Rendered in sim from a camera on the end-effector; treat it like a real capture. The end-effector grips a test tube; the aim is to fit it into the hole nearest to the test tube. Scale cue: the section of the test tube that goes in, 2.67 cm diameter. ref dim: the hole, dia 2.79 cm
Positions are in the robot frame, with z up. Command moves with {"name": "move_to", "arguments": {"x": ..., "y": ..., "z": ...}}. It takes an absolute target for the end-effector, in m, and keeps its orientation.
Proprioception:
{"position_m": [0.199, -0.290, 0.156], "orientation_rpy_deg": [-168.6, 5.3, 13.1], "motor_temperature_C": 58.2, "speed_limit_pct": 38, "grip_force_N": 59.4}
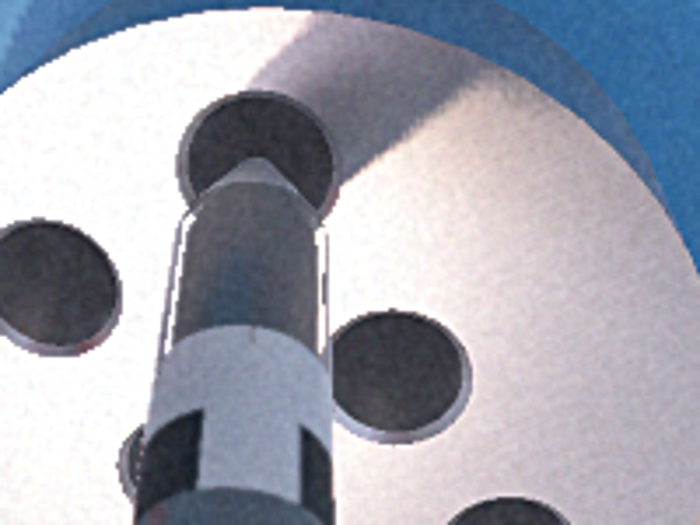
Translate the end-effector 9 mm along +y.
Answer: {"name": "move_to", "arguments": {"x": 0.199, "y": -0.281, "z": 0.156}}
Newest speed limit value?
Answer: 38%
